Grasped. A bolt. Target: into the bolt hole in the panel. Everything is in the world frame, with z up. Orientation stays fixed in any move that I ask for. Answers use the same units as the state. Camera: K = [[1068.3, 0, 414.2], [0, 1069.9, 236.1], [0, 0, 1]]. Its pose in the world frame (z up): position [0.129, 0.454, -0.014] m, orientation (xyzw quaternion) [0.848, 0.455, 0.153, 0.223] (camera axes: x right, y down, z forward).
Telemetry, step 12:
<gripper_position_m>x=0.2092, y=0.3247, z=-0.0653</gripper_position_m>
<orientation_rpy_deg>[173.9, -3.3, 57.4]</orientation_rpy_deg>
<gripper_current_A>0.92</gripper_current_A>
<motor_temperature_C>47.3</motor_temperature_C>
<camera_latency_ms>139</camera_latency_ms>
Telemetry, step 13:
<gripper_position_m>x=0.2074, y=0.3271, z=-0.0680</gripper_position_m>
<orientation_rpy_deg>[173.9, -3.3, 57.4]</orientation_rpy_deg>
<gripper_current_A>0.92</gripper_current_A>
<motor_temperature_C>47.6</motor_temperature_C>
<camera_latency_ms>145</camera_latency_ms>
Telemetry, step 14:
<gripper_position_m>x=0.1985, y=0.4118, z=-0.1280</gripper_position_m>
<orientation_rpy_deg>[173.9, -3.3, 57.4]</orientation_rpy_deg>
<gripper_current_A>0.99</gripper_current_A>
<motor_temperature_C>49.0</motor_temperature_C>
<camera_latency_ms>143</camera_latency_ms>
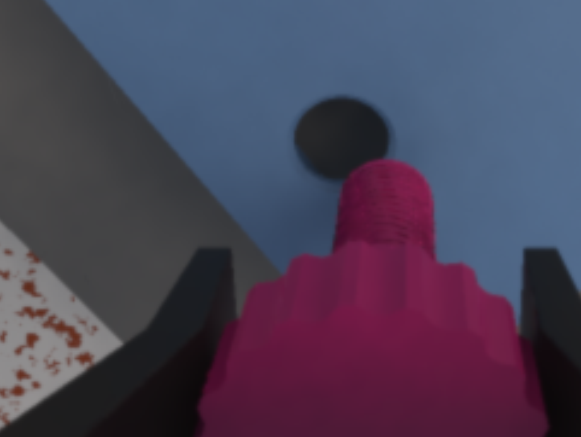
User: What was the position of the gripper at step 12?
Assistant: x=0.2092, y=0.3247, z=-0.0653
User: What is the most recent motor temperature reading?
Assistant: 49.0 C
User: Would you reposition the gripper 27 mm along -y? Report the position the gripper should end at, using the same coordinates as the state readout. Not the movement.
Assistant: x=0.1985, y=0.3848, z=-0.1280
